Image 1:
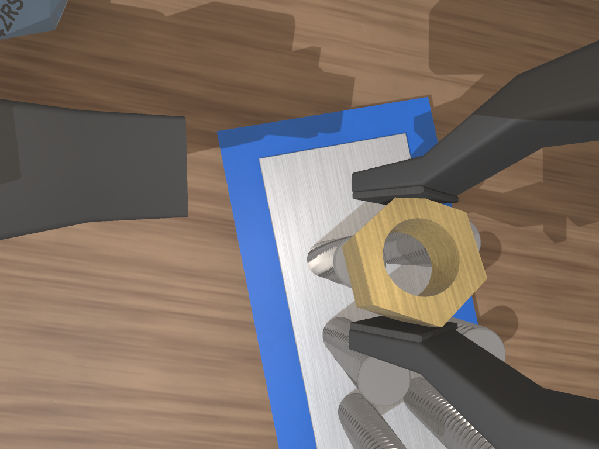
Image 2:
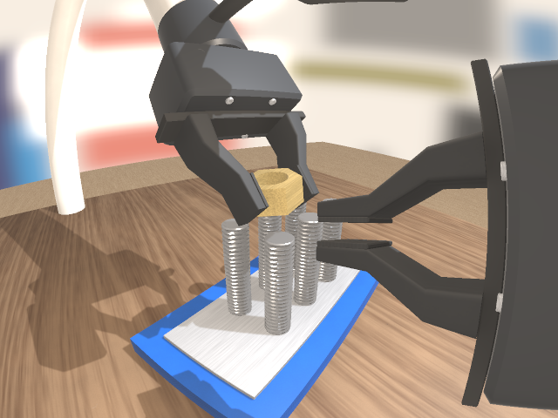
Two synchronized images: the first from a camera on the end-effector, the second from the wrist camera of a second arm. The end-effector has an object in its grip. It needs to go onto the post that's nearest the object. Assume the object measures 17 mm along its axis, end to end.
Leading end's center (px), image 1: (398, 265)
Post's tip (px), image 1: (360, 261)
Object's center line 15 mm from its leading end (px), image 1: (418, 257)
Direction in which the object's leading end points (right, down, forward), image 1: [-0.10, 0.23, 0.97]
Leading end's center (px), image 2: (273, 203)
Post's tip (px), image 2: (279, 237)
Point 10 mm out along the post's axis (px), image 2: (279, 222)
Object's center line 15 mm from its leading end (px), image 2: (271, 181)
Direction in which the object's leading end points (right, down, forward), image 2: [0.10, 0.88, 0.46]
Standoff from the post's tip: 20.6 mm
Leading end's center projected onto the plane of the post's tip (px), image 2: (273, 233)
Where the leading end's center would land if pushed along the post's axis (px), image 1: (378, 264)

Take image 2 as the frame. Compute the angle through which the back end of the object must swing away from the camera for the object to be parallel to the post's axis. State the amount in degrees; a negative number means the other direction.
7

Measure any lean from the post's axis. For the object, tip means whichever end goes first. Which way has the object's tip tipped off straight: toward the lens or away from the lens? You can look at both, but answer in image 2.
Away from the lens, by 7°.

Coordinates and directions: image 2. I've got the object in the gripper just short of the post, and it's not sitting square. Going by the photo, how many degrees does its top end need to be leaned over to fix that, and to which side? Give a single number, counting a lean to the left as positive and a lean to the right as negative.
-7°

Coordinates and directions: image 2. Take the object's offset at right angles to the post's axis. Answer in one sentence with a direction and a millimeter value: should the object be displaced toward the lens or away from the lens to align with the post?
It should be displaced 5.1 mm toward the lens.

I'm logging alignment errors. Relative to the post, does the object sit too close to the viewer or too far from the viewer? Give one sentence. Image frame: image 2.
It sits too far from the viewer.

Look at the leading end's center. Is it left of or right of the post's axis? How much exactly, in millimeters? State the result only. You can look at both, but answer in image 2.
Left, 4.0 mm

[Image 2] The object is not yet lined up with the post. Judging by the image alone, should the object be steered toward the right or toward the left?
Toward the right
